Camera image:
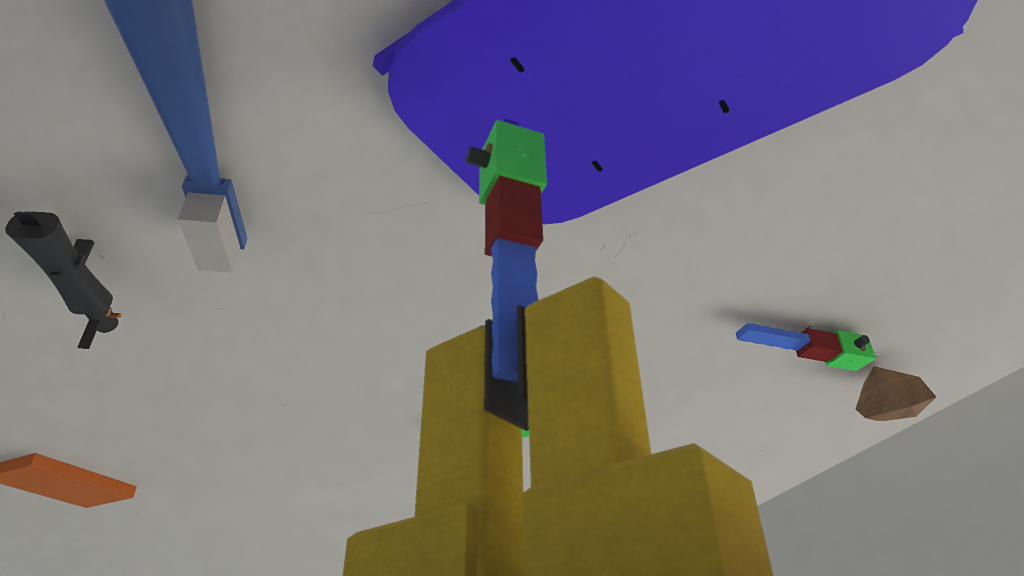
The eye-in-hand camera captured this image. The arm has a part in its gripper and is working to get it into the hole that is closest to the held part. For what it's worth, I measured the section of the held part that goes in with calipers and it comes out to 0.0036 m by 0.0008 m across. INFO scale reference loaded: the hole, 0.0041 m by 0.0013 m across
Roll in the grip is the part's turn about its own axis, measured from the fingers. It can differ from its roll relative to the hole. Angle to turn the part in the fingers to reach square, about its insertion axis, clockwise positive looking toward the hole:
+30.0°
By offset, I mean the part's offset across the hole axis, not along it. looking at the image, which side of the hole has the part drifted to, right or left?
left
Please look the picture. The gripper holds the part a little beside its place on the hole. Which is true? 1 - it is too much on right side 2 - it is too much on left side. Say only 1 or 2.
2
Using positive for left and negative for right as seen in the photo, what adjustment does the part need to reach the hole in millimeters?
-1.6 mm
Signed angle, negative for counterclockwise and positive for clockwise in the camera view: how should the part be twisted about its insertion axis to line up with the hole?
34.0°
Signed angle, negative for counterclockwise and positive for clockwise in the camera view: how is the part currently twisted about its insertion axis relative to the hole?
-34.0°
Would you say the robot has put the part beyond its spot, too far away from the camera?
Yes
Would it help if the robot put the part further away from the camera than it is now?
No
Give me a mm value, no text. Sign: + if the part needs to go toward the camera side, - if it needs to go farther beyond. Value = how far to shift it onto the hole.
5.4
